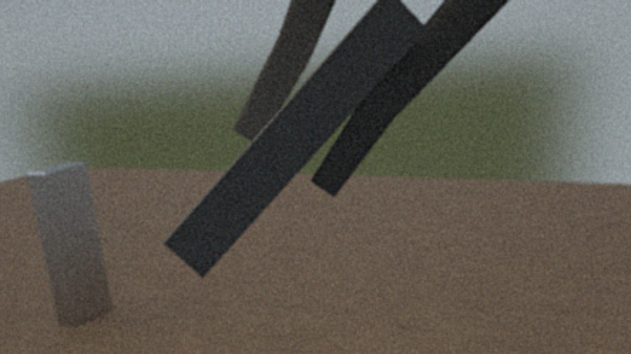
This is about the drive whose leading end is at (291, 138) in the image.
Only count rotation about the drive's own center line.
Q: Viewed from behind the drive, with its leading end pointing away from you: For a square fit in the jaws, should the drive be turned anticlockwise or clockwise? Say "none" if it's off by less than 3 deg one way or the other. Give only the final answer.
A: Clockwise

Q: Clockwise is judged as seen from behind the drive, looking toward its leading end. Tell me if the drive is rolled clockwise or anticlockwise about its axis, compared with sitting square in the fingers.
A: Anticlockwise

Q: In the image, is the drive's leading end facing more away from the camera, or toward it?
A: Toward

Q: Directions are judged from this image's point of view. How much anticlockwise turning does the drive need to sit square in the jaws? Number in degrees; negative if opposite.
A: 10

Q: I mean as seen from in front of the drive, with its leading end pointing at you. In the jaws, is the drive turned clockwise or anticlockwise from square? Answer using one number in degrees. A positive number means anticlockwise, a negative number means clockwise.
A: -10
